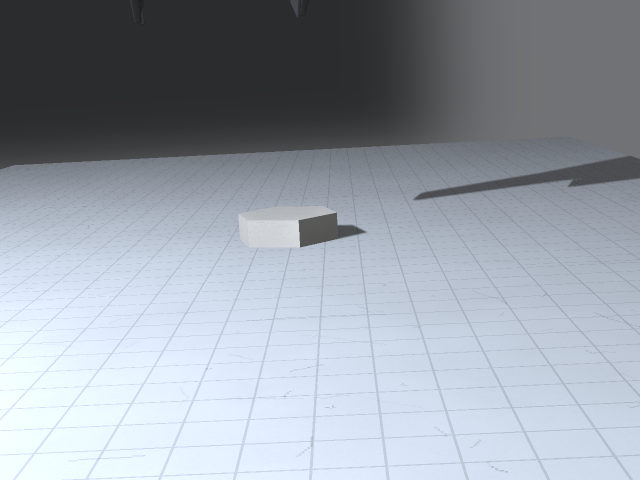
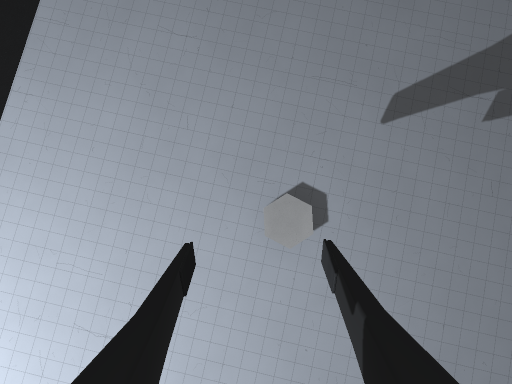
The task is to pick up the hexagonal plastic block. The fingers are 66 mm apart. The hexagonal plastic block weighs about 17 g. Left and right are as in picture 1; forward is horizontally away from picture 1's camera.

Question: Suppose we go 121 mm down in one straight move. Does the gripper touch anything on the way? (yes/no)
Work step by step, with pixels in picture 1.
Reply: Path of the gripper's tip: (219, 13) to (238, 285)
Height above the table: 105 mm to -17 mm
After 90 mm, a finger hits the hexagonal plastic block at (310, 219).
Answer: yes
